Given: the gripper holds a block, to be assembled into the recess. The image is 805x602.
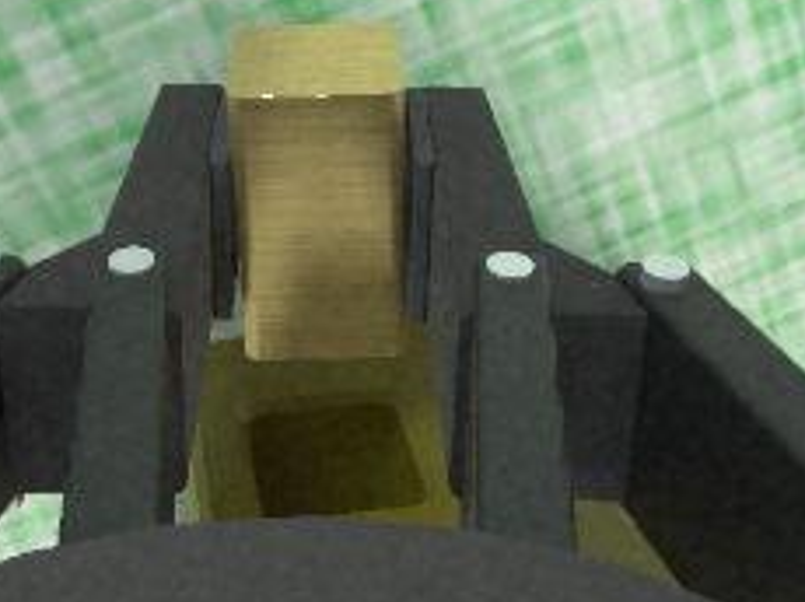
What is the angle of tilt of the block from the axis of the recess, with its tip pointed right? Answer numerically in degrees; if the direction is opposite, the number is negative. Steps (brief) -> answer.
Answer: Tip at x=326, y=309
30 mm back along its center line: x=317, y=111
If it were straight, that would be at x=328, y=106
The difference has a component of 10.5 px left
At about 7.96 px/mm, that's 10.5 / 7.96 = 1.3 mm
Its rear end leans asin(1.3 / 30) = 2° that way, so its tip points right
=> 2

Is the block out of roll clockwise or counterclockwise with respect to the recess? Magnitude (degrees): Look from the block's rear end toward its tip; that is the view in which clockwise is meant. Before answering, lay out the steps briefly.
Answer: Across its tip, its midline runs from x=249, y=312 to x=403, y=307
Matched to the recess, that would run from x=249, y=320 to x=401, y=299
So it's rolled about 11° clockwise
=> 11° clockwise

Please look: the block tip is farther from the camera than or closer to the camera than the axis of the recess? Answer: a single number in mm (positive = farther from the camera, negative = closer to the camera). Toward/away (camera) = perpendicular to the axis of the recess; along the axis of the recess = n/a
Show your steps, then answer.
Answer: Tip at x=326, y=309, recess at x=332, y=449
Gap along the axis ≈ 16.8 mm
Pushed straight in, it lands at x=325, y=412
Its miss has a component of 37.3 px farther from the camera
Scale that way ≈ 4.73 px/mm
Offset = 37.3 / 4.73 = 7.9 mm
=> 7.9

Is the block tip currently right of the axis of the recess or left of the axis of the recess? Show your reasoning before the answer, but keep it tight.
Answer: Tip at x=326, y=309, recess at x=332, y=449
Gap along the axis ≈ 16.8 mm
Pushed straight in, it lands at x=325, y=412
Its miss has a component of 7.8 px left
Scale that way ≈ 7.32 px/mm
Offset = 7.8 / 7.32 = 1.1 mm
=> left

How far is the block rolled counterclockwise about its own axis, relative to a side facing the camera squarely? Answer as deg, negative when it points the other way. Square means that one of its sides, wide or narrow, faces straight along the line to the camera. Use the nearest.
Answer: -2
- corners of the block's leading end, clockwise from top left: x=253, y=268, x=400, y=263, x=408, y=356, x=244, y=360
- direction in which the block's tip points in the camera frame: [0.04, 0.91, 0.41]
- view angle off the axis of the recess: 51°
